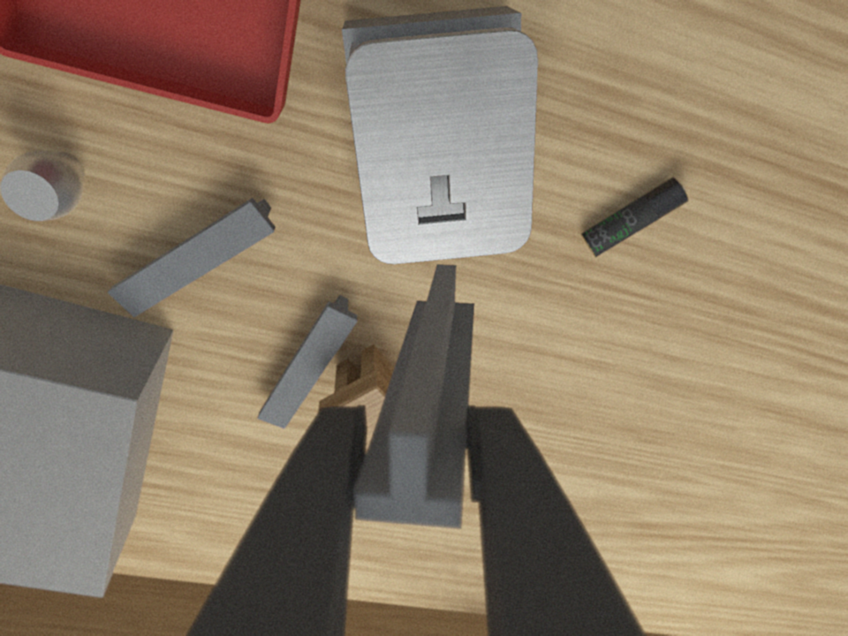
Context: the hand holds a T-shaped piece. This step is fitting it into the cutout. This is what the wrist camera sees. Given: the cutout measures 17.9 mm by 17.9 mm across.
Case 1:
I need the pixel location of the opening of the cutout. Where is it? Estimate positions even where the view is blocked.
(441, 199)
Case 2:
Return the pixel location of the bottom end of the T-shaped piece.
(445, 292)
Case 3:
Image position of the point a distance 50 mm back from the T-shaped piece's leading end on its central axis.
(430, 370)
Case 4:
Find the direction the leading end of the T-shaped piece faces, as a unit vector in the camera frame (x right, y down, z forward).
[0.11, -0.38, 0.92]
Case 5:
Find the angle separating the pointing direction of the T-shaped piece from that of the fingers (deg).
20°
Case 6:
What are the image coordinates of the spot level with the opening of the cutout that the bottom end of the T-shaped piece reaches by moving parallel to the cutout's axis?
(428, 211)
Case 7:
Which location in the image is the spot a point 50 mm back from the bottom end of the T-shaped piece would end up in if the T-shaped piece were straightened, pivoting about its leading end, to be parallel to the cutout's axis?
(470, 407)
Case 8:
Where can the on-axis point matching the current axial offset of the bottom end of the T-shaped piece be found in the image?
(462, 278)
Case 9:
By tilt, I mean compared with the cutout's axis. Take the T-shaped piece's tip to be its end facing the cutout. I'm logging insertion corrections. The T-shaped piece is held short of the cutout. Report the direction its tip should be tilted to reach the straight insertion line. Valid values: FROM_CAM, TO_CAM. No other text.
TO_CAM
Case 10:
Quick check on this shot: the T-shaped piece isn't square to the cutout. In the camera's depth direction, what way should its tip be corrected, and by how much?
Toward the camera, 13°
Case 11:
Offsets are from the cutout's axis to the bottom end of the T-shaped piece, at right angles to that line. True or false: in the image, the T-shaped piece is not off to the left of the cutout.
False
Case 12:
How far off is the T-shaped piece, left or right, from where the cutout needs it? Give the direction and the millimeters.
5.5 mm left
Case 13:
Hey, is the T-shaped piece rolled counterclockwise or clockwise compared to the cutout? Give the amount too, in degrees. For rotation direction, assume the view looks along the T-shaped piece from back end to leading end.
clockwise, 4°
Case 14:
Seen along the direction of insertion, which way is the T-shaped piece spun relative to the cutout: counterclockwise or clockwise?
It's spun clockwise.
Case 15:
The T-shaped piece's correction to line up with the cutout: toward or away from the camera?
Toward
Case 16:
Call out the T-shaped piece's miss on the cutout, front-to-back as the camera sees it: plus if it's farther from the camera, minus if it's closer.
+3.2 mm
